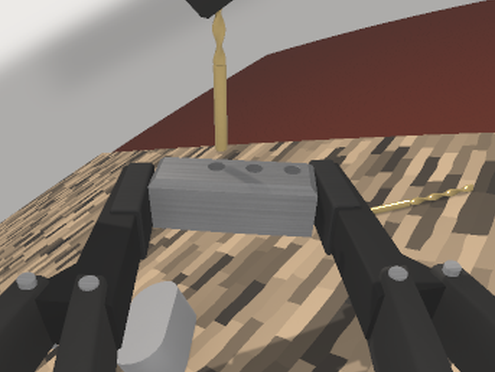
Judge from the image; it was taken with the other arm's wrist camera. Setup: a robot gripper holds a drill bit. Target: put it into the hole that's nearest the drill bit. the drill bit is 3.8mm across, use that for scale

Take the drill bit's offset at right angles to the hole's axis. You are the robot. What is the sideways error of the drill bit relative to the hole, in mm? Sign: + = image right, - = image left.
+1.6 mm
